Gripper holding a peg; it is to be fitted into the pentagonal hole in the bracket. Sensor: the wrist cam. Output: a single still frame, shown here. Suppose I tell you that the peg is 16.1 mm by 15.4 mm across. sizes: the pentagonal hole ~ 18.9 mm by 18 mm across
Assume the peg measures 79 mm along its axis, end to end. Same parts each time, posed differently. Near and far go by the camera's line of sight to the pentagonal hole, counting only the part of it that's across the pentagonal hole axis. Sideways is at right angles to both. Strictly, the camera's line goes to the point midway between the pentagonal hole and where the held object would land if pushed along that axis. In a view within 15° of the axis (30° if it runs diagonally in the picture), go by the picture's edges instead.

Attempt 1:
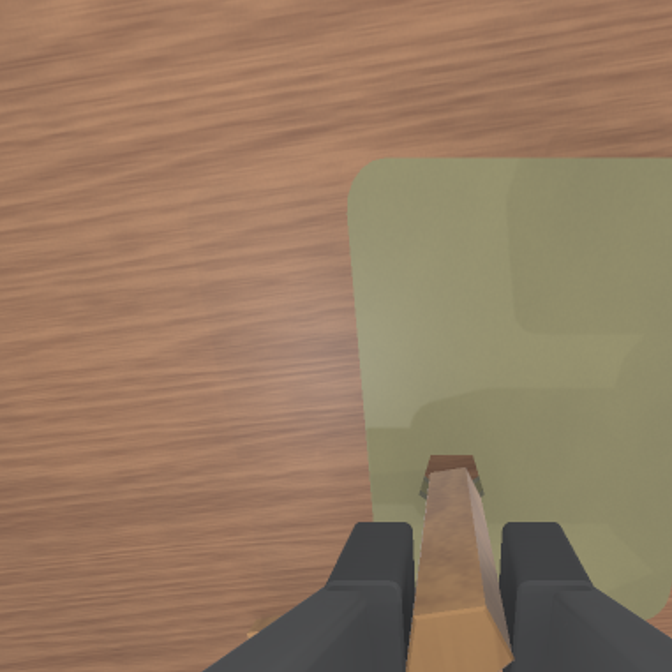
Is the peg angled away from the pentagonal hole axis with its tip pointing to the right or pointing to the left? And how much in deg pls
0 degrees

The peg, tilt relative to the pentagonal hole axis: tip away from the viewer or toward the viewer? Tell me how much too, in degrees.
away, 1 degree

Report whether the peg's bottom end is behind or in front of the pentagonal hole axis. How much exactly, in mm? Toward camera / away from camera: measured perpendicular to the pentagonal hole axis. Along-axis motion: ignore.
behind, 2.5 mm

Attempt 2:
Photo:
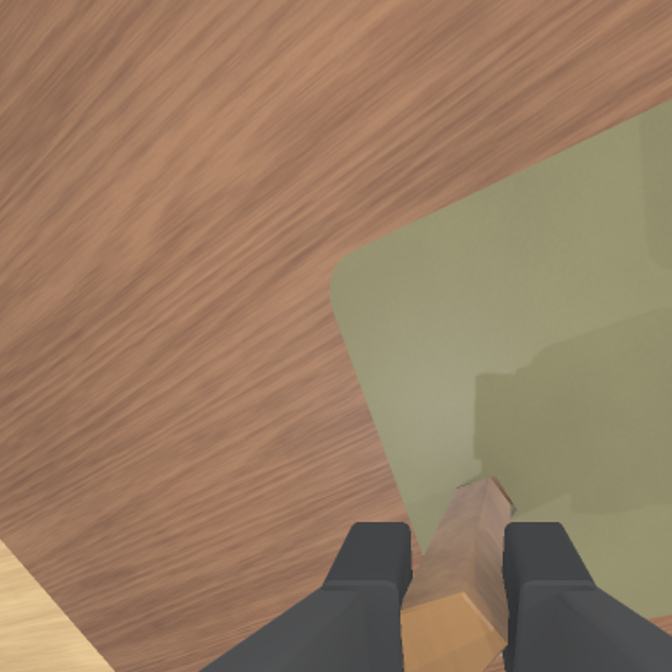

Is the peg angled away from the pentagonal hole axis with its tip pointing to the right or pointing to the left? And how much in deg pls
left, 3 degrees

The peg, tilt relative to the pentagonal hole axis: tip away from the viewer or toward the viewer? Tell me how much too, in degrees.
away, 5 degrees

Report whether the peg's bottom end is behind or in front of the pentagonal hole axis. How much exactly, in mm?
in front, 1.4 mm

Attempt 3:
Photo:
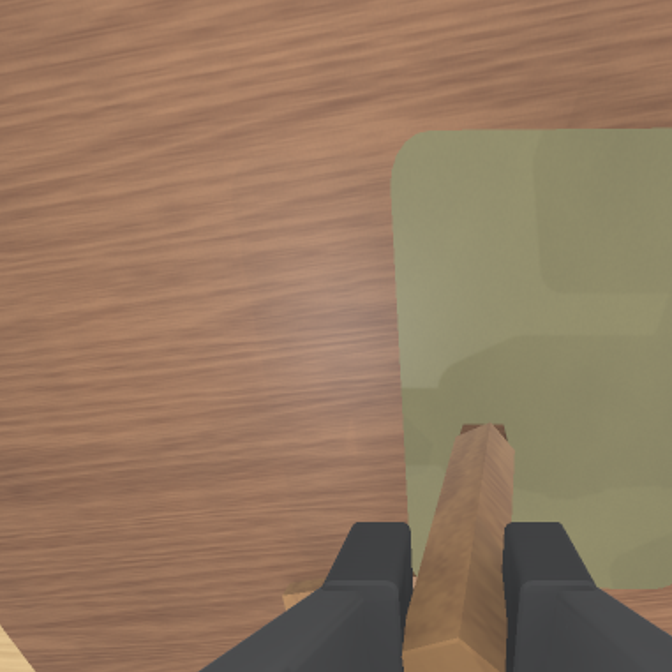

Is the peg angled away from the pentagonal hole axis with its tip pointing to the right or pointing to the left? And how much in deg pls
right, 5 degrees

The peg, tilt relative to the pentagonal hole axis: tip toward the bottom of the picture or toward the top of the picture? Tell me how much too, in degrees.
up, 9 degrees

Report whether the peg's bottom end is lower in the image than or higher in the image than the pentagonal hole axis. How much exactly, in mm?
higher, 3.7 mm

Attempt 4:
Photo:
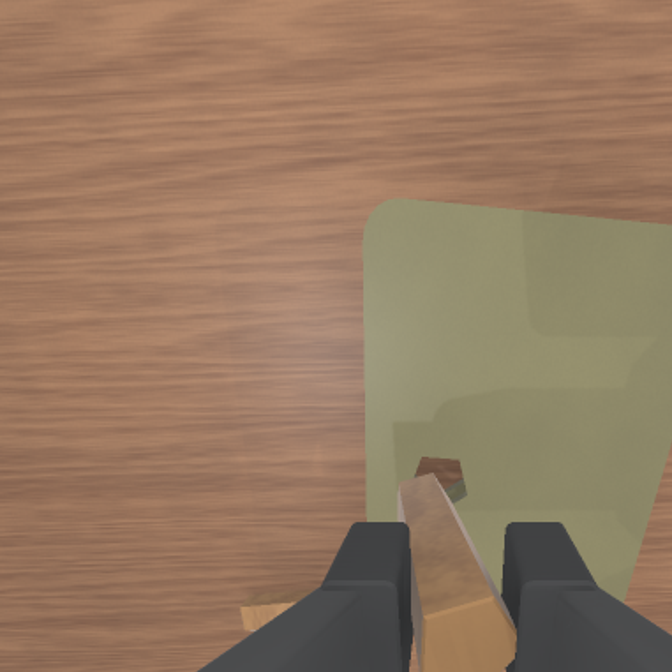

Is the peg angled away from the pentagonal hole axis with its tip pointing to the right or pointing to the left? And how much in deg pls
left, 8 degrees

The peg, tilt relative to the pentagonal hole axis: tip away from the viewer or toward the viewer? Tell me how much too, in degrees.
away, 4 degrees

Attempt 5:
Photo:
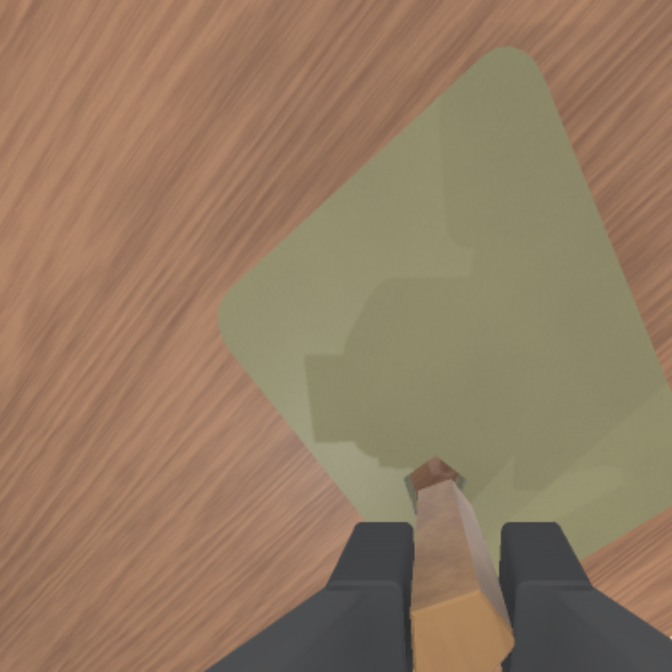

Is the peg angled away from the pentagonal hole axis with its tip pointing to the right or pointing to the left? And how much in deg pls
0 degrees

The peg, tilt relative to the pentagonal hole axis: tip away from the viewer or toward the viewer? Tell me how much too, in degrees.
away, 3 degrees

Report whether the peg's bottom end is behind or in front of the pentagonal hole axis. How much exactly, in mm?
behind, 3.1 mm

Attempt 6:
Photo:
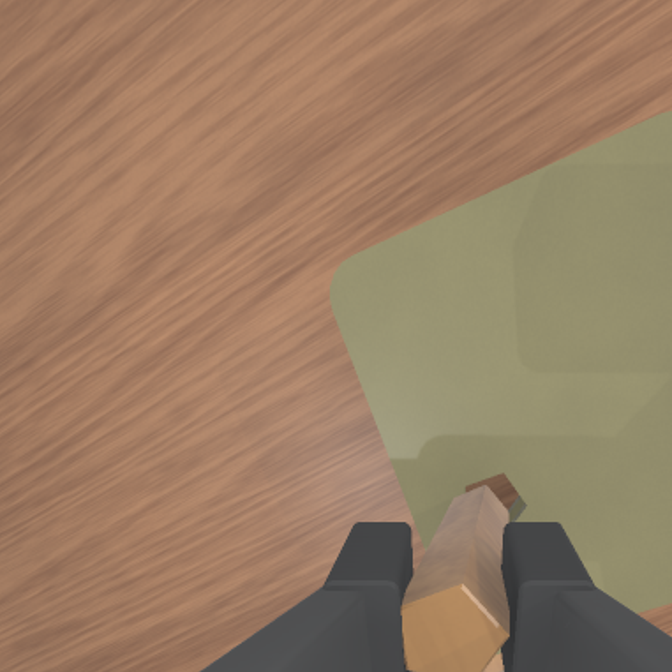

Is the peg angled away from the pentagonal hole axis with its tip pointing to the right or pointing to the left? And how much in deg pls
right, 4 degrees

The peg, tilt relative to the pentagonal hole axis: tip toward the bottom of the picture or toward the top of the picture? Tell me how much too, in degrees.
up, 2 degrees

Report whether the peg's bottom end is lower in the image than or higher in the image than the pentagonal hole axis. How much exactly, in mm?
lower, 1.8 mm

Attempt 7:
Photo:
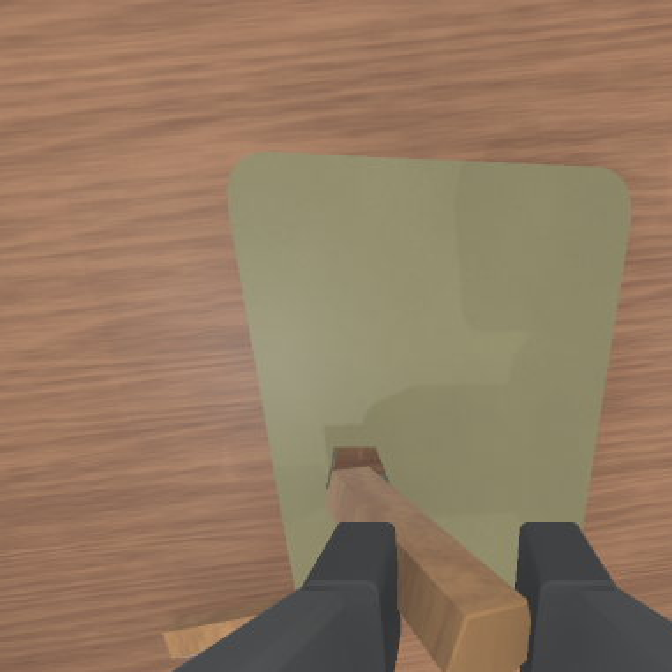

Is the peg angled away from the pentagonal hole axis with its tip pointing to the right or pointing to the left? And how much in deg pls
left, 19 degrees

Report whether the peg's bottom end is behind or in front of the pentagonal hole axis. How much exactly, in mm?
behind, 2.2 mm

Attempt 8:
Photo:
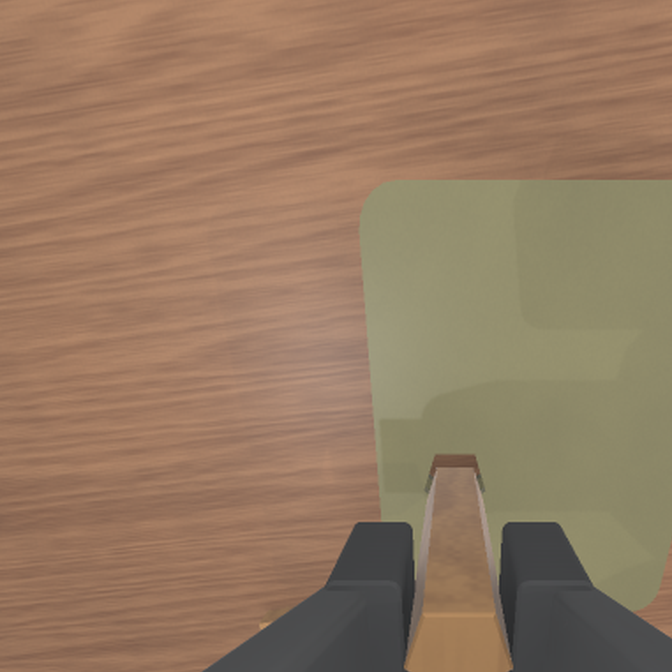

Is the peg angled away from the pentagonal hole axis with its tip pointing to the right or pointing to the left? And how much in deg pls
0 degrees

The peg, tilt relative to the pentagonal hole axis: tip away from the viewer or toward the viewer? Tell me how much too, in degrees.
0 degrees

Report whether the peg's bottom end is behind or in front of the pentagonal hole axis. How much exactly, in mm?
0.0 mm
